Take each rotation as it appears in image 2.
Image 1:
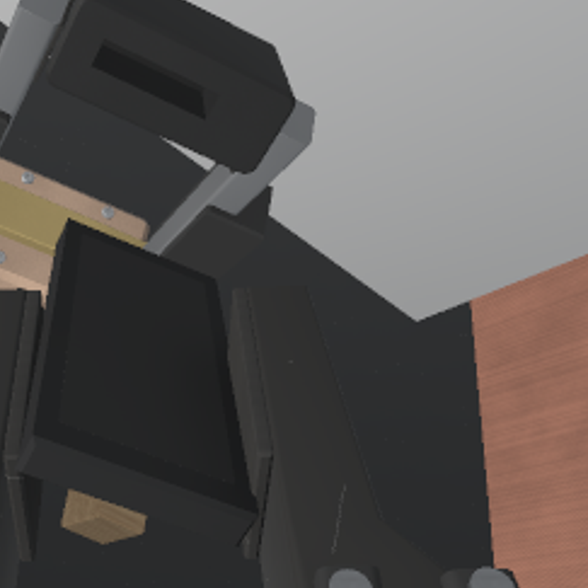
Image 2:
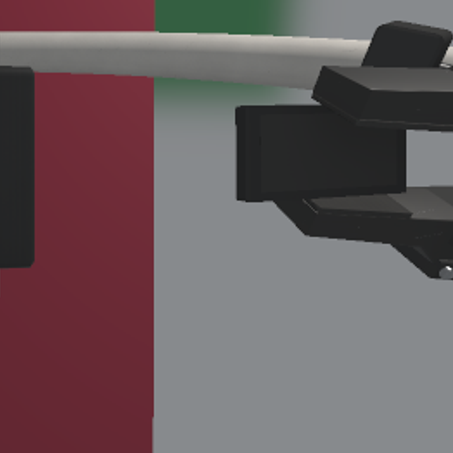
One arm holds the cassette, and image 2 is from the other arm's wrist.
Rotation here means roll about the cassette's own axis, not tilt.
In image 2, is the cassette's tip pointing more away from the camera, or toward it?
toward

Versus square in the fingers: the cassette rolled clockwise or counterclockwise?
counterclockwise

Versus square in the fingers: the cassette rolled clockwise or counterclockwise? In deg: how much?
counterclockwise, 25 degrees
